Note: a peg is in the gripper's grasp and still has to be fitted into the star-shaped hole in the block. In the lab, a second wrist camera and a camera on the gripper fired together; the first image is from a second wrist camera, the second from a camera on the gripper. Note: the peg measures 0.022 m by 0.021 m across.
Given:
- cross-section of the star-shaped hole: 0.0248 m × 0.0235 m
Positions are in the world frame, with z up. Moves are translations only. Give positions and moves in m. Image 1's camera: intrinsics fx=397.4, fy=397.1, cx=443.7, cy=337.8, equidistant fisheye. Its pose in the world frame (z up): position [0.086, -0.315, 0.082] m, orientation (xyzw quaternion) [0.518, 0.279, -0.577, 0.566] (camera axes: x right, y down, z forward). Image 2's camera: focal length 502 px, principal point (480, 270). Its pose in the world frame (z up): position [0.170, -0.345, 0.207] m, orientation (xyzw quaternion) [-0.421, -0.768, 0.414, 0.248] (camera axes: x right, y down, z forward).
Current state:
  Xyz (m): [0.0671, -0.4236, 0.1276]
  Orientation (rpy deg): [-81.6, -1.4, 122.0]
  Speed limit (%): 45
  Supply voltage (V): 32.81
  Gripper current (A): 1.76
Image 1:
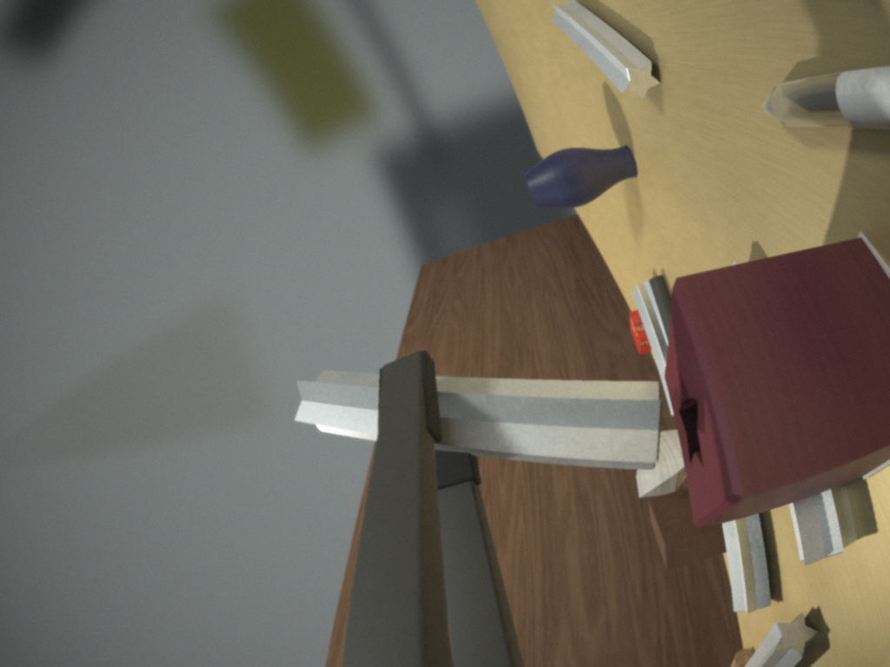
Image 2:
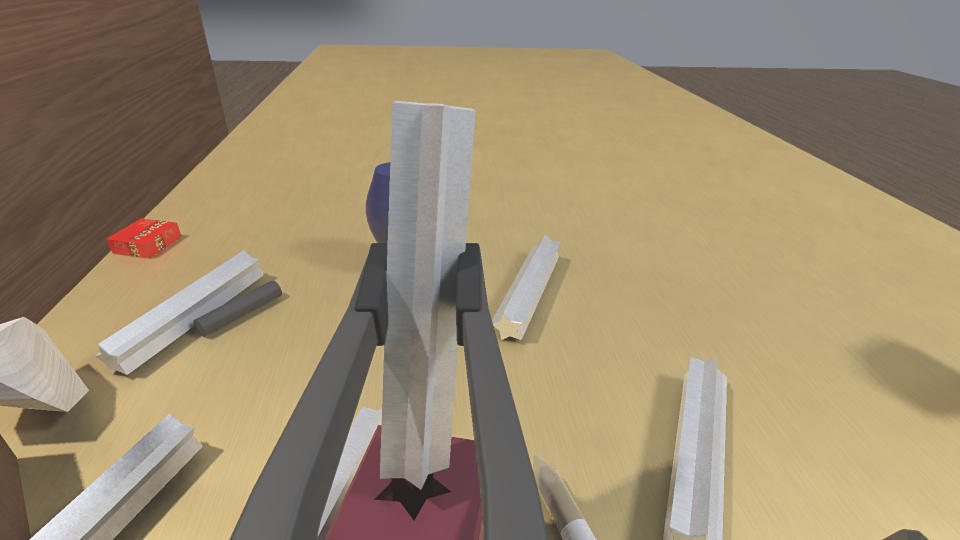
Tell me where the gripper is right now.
[0.0671, -0.4236, 0.1276]
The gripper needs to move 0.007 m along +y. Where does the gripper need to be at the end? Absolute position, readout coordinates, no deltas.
[0.0671, -0.4166, 0.1276]
